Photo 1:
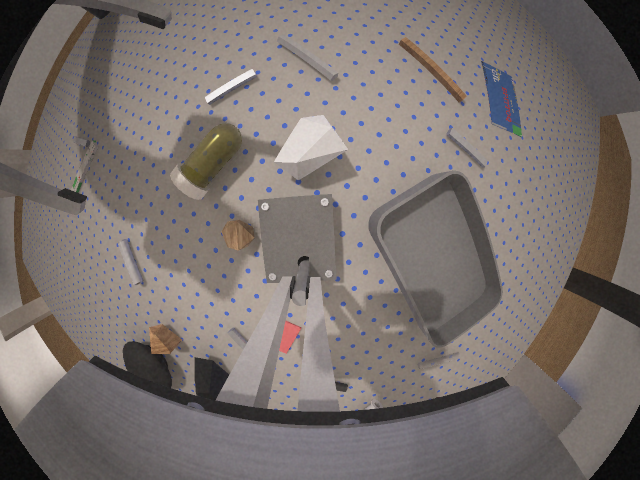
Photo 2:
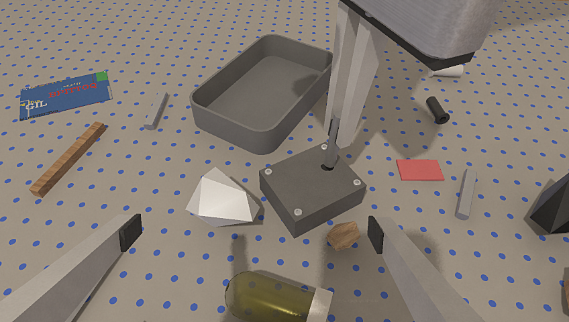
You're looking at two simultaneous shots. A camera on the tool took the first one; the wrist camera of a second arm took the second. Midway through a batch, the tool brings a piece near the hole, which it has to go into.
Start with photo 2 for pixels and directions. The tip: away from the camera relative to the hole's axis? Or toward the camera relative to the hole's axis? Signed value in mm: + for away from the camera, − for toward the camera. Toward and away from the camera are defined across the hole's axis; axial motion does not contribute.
2
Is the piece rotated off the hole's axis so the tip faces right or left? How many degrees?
2 degrees left
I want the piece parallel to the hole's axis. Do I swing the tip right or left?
Right
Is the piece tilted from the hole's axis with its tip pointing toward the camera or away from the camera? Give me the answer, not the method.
Toward
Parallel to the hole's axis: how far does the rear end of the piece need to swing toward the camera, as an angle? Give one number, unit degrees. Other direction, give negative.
2
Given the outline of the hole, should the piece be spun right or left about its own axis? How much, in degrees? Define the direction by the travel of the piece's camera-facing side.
4 degrees right
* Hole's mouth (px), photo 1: [304, 263]
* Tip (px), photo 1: [305, 266]
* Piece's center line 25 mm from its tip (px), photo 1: [303, 279]
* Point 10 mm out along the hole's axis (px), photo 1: [303, 266]
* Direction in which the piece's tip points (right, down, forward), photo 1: [0.00, -0.24, 0.97]
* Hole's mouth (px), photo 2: [327, 165]
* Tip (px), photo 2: [329, 163]
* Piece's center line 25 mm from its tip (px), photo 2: [334, 140]
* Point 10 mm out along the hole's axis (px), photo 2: [328, 157]
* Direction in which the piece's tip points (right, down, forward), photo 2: [-0.07, 0.68, 0.73]
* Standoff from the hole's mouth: 2 mm
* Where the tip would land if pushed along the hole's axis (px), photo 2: [329, 164]
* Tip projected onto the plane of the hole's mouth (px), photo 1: [305, 265]
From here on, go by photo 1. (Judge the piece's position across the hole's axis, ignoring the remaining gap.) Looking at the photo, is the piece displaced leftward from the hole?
No
